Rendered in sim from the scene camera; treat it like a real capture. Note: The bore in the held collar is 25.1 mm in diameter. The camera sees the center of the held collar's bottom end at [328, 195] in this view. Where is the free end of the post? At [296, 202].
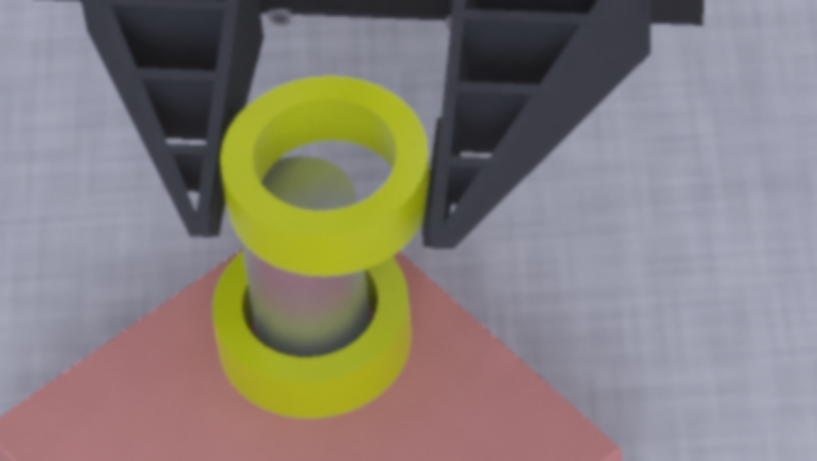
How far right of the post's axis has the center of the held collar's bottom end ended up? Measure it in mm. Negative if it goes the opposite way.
6

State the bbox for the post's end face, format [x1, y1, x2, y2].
[236, 156, 356, 249]

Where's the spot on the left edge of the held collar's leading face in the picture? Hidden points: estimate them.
[227, 208]

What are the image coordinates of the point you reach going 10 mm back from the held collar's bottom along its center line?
[324, 159]

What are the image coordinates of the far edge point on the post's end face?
[290, 156]

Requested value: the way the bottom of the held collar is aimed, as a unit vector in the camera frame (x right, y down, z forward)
[0.05, 0.67, 0.74]

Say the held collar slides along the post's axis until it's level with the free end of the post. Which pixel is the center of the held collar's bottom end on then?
[329, 200]

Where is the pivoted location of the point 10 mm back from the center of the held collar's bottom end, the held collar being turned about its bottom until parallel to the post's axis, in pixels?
[324, 159]
